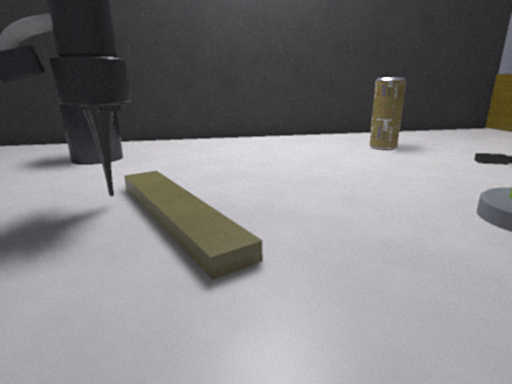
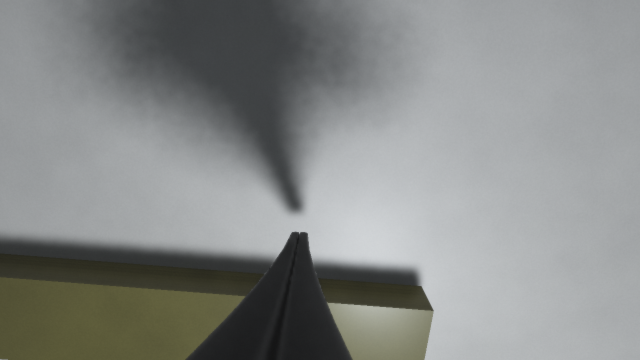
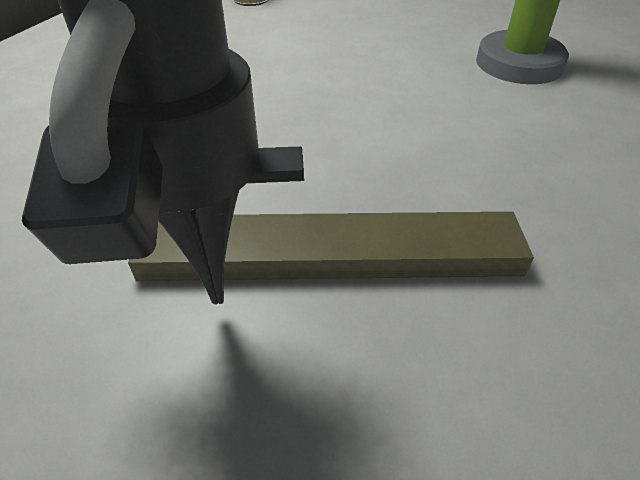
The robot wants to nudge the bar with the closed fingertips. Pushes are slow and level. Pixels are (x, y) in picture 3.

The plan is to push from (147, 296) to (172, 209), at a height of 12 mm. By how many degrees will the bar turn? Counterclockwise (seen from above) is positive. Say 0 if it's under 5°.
-19
